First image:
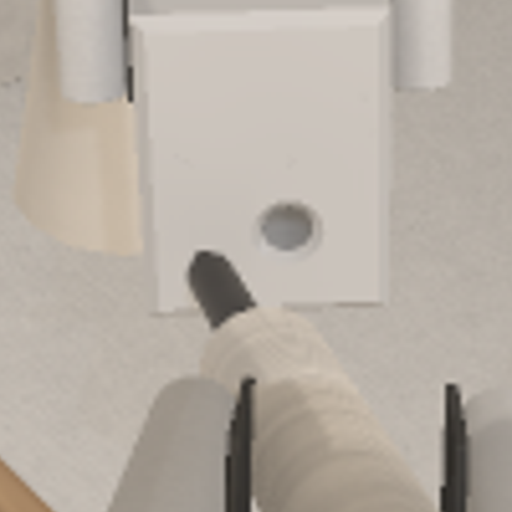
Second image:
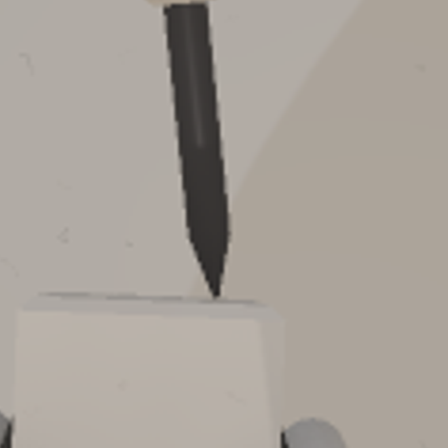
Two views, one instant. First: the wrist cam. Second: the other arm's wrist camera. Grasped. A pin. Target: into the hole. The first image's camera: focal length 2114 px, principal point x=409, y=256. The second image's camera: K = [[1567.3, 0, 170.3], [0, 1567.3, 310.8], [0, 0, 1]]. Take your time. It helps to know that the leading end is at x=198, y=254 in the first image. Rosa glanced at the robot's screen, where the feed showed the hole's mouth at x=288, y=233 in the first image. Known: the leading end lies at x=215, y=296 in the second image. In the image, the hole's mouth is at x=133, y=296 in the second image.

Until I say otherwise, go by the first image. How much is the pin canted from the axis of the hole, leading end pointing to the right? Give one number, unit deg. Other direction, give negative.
-9
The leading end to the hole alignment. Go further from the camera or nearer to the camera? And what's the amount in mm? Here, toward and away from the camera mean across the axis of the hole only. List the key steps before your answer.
The first image: leading end at x=198, y=254, hole at x=288, y=233
The second image: leading end at x=215, y=296, hole at x=133, y=296
Let g be the gap along the axis, d the offset away from the first image's camera, and s the offset to the right in the first image
s ≈ -8.6 mm
In the first image it looks 1.0 mm out along the axis: 0.49 g + 0.87 d + 0.04 s = 1.0
In the second image it looks 0.3 mm out along the axis: 1.0 g + 0.02 d = 0.3
Solving: g = 0.3 mm, d = 1.4 mm
Answer: nearer, 1.4 mm
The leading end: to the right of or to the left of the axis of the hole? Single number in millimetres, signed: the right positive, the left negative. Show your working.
Leading end at x=198, y=254, hole at x=288, y=233
Gap along the axis ≈ 0.3 mm
Pushed straight in, it lands at x=198, y=253
Its miss has a component of 90.8 px to the left
Scale that way ≈ 10.59 px/mm
Offset = 90.8 / 10.59 = 8.6 mm
Answer: -8.6
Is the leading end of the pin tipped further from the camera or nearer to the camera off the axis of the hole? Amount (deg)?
further, 12°
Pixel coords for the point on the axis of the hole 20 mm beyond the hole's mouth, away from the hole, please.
x=301, y=344
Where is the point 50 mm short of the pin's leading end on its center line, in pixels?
x=311, y=452
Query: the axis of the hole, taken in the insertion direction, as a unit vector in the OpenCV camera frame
[-0.11, -0.49, 0.86]
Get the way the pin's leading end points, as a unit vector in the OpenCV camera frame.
[-0.26, -0.29, 0.92]
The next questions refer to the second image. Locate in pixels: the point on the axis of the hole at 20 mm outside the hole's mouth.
x=141, y=99
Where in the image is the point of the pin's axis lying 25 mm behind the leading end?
x=190, y=53
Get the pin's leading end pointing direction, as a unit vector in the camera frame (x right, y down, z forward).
[0.11, 0.97, 0.23]
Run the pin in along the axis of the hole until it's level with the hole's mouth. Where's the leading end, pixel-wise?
x=215, y=299
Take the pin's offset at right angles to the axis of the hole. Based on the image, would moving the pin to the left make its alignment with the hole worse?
No
